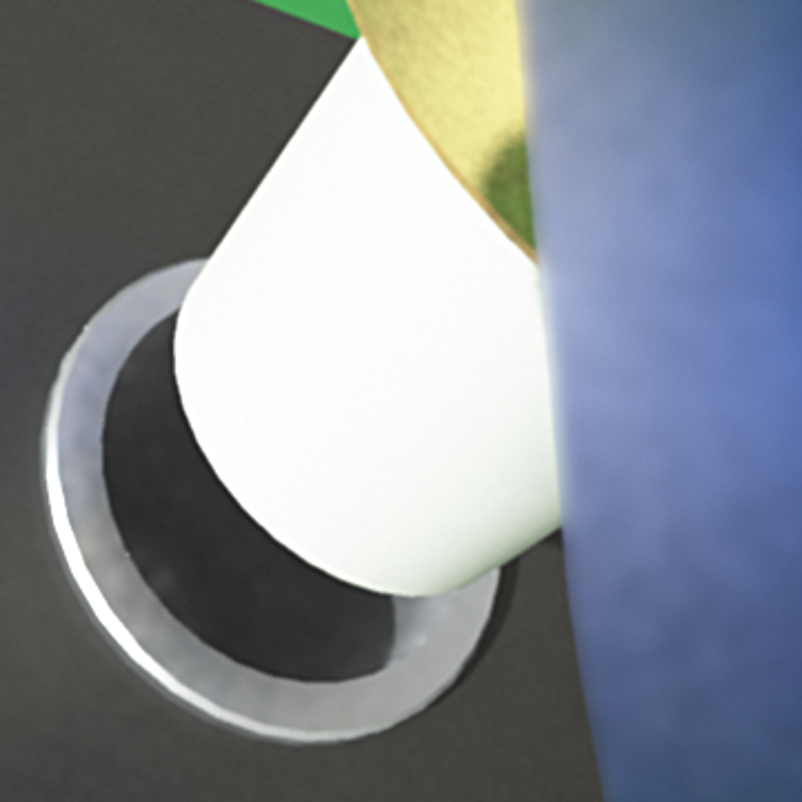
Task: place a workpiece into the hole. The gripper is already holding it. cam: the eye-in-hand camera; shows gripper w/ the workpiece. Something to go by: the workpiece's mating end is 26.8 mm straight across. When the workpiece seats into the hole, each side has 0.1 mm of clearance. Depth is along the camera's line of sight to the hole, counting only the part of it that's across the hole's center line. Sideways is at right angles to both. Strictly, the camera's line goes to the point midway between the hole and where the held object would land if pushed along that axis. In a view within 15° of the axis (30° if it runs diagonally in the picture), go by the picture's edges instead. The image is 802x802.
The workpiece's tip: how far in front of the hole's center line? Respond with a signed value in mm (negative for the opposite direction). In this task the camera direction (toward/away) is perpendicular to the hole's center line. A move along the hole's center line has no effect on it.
-1

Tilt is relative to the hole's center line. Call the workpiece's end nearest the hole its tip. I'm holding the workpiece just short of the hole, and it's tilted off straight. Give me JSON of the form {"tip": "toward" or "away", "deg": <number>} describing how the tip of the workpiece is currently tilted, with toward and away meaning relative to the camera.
{"tip": "toward", "deg": 8}

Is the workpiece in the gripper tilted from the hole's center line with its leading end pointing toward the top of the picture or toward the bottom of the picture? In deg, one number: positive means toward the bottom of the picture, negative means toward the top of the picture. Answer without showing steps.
4
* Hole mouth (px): [299, 471]
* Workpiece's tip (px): [361, 404]
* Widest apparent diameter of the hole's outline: 416 px
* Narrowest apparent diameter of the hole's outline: 337 px
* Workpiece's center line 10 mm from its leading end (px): [457, 309]
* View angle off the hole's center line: 37 degrees
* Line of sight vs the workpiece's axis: 49 degrees
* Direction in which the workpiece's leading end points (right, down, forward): [-0.55, 0.60, 0.59]
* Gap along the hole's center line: 8 mm
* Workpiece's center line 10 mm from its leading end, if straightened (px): [454, 329]
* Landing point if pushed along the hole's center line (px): [297, 456]
